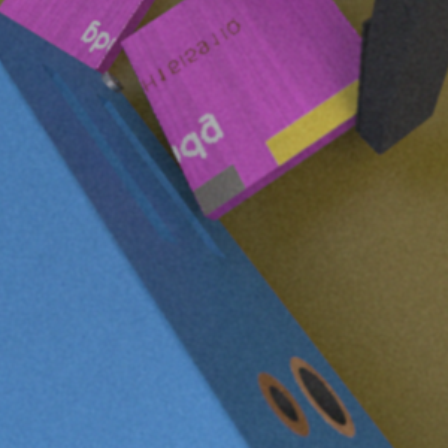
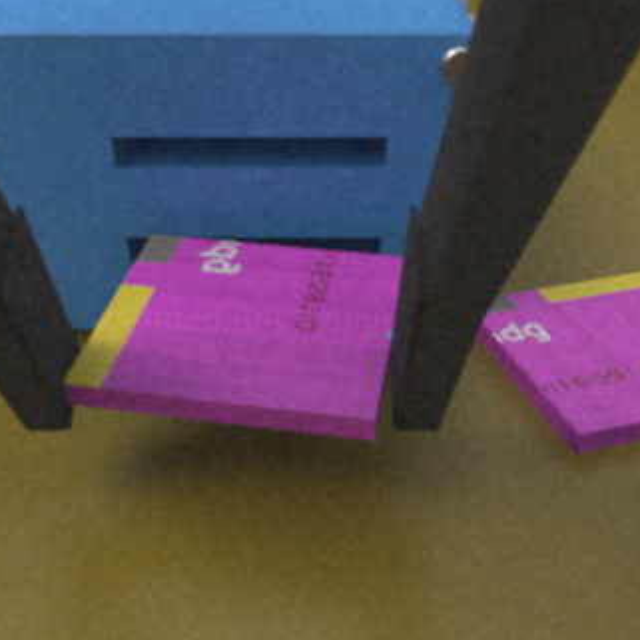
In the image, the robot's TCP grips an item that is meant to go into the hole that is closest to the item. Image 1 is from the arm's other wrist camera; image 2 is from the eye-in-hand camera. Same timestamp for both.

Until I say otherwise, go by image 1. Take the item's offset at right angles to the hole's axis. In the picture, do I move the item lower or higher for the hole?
Move it lower in the picture.
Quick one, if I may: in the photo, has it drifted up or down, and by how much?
Up, 6 mm
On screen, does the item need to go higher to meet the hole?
No
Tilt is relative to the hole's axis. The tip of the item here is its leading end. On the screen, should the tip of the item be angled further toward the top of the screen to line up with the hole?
No
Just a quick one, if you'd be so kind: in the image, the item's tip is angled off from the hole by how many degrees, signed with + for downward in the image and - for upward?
-10°
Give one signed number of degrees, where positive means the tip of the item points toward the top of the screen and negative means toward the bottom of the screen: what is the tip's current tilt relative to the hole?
10
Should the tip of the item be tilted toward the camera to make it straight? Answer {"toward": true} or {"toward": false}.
{"toward": true}
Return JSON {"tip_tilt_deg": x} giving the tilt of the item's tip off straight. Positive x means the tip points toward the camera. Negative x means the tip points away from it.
{"tip_tilt_deg": -3}
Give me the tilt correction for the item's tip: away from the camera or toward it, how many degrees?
Toward the camera, 3°
